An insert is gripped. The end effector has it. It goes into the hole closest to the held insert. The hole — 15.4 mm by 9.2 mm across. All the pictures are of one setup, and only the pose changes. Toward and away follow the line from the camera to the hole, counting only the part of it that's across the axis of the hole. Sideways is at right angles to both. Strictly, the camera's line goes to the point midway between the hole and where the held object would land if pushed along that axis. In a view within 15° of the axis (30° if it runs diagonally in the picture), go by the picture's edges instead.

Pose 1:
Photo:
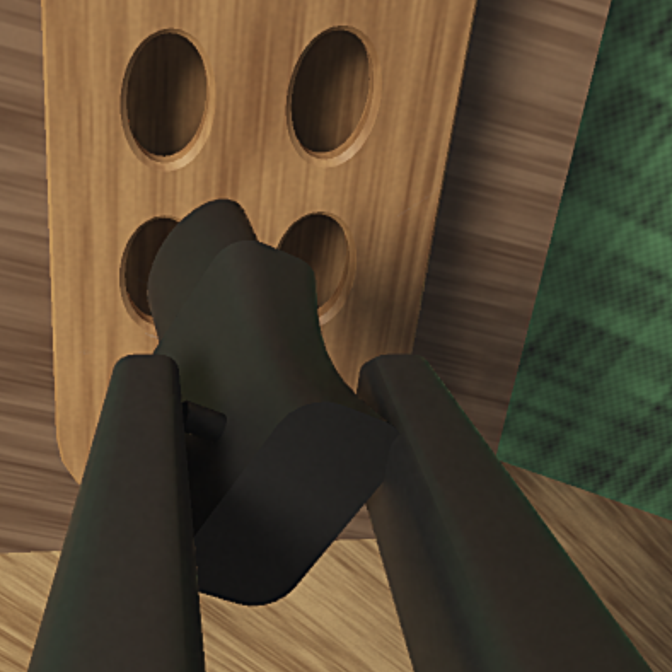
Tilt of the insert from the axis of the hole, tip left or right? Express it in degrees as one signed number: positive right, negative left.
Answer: -3.5
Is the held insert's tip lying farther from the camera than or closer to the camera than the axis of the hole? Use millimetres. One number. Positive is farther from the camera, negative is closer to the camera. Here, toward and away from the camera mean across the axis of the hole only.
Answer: 4.2

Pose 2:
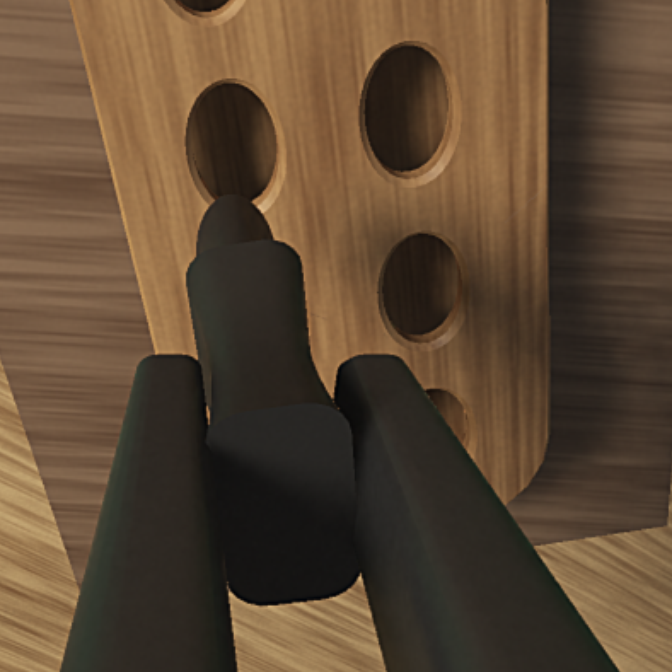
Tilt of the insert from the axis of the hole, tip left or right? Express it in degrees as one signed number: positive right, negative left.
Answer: 0.0
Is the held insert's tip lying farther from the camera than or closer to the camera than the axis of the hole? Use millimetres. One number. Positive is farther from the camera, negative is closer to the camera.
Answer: 0.7
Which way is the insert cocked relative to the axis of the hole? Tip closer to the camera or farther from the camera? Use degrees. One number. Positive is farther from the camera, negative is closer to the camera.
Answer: 0.0

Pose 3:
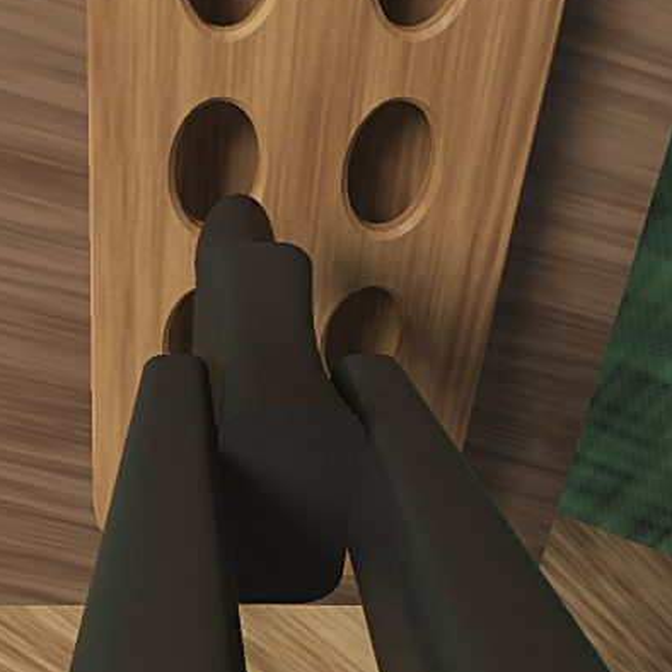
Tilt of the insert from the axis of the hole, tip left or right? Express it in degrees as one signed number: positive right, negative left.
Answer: 0.0
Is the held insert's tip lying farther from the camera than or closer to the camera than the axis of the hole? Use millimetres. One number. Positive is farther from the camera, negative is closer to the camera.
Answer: 0.0
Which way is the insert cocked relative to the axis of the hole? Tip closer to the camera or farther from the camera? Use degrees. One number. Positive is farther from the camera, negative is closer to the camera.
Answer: 0.0

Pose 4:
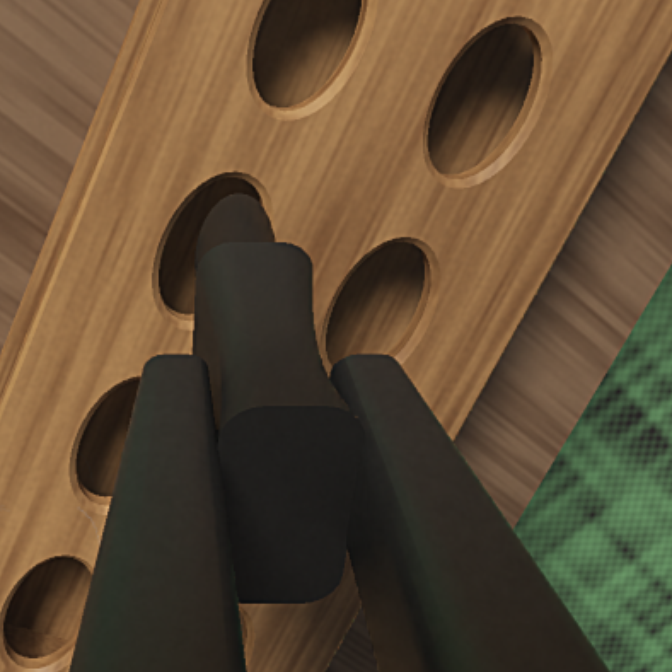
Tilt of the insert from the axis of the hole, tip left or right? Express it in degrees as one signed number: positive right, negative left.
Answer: 9.2
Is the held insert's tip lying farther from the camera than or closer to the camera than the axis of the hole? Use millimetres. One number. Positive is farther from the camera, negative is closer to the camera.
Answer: -0.7
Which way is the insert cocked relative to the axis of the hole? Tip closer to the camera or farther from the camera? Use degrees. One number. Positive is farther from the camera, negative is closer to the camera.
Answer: -8.3

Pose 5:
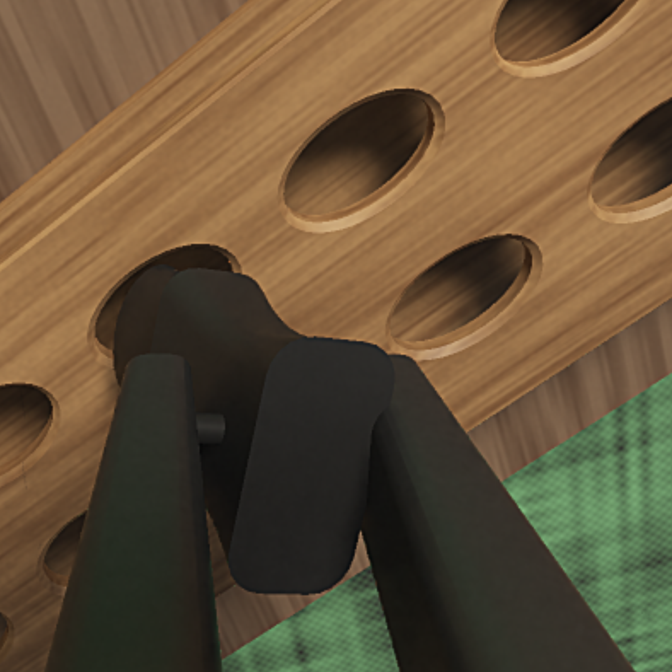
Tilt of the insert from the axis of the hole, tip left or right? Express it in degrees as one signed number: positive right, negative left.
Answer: -14.5
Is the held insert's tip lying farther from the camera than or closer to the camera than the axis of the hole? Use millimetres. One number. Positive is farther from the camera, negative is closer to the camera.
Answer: 1.0
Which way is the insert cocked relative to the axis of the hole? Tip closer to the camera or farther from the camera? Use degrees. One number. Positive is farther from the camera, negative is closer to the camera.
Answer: 10.1
